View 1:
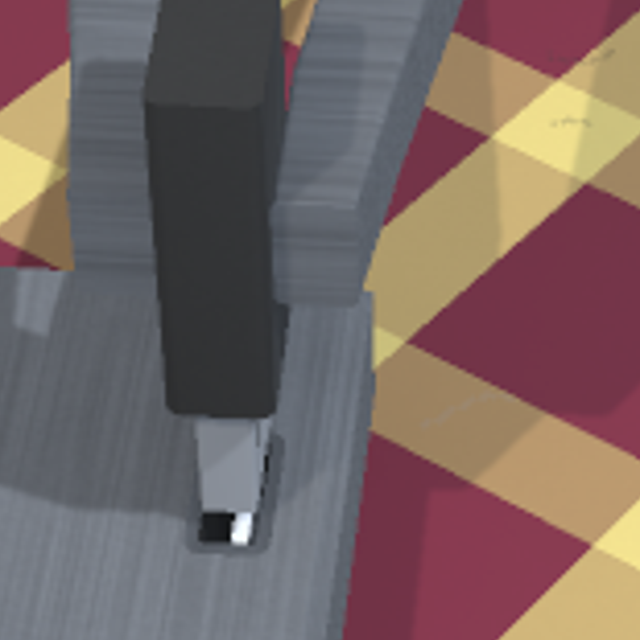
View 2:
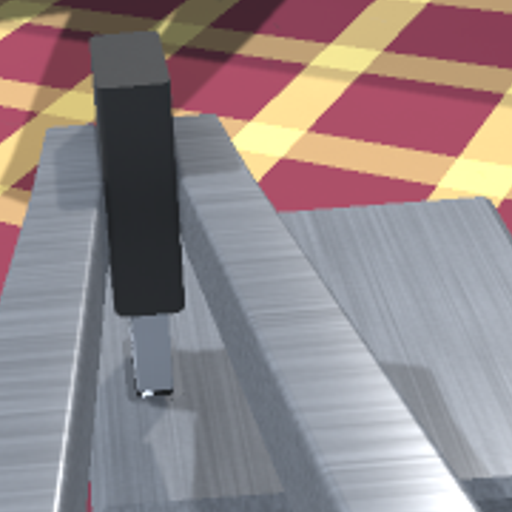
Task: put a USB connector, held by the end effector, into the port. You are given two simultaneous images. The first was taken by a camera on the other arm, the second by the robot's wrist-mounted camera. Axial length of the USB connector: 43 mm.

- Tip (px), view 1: (237, 462)
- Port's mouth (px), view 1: (235, 491)
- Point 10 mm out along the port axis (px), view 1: (229, 401)
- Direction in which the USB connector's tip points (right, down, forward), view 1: [-0.04, 0.65, 0.76]
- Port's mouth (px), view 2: (151, 367)
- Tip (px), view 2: (151, 364)
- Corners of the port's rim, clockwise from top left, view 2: (130, 342), (166, 340), (174, 394), (136, 397)
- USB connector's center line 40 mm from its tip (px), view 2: (129, 77)
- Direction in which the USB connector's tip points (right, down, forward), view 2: [0.09, 0.93, 0.35]
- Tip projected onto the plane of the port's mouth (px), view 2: (152, 375)
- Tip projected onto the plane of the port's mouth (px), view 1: (237, 477)
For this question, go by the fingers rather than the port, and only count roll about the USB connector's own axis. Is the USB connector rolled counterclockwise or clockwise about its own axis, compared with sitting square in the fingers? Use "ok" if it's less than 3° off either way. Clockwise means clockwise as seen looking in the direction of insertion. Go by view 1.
ok
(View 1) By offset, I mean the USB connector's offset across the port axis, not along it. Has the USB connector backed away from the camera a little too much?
Yes
